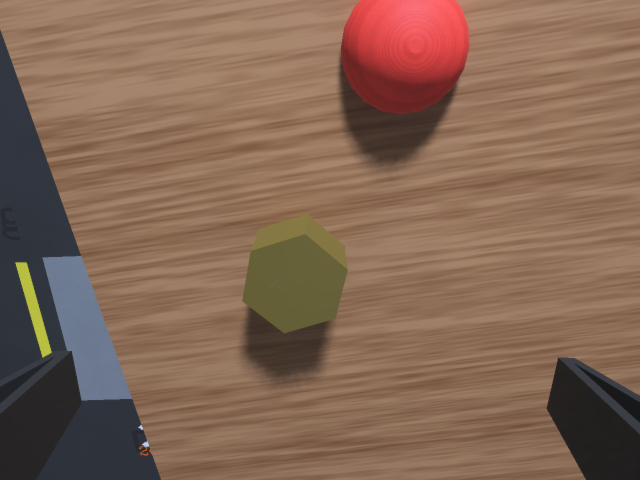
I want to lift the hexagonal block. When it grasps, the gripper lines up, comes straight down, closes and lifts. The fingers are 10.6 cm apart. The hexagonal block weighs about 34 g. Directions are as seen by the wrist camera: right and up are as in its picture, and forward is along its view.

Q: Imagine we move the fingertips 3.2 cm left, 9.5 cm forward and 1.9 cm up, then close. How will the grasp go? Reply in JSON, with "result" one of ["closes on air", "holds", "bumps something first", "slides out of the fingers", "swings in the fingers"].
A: {"result": "holds"}

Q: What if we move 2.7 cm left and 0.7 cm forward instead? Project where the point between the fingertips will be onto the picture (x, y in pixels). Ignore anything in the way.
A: [200, 371]

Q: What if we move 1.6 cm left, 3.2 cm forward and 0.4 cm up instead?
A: [261, 333]

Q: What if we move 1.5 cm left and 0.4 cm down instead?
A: [249, 400]

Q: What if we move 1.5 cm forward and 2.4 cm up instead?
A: [315, 266]
